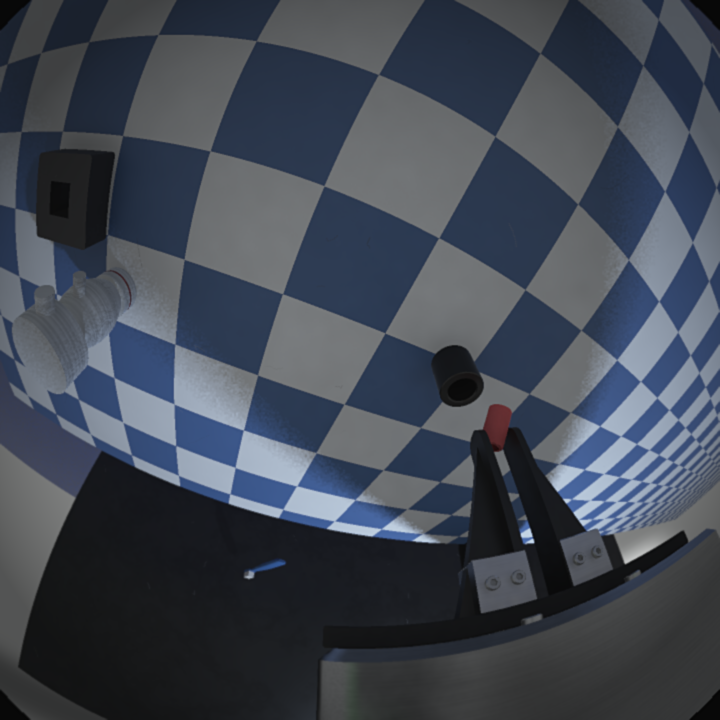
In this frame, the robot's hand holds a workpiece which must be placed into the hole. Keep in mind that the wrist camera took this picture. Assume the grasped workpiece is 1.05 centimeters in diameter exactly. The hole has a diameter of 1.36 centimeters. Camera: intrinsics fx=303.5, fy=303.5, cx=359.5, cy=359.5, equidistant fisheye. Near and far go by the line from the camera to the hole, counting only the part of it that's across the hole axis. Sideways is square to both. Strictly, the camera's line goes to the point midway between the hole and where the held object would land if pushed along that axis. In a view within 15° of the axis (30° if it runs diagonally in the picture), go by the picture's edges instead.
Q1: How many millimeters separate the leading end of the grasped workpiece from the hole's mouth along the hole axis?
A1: 14.2 mm

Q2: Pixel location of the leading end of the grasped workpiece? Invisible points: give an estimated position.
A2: [500, 410]

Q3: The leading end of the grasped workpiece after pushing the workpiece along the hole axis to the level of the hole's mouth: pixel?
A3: [490, 388]

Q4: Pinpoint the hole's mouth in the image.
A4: [462, 390]

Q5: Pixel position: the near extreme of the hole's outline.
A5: [457, 381]

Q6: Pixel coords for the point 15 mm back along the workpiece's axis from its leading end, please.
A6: [491, 442]
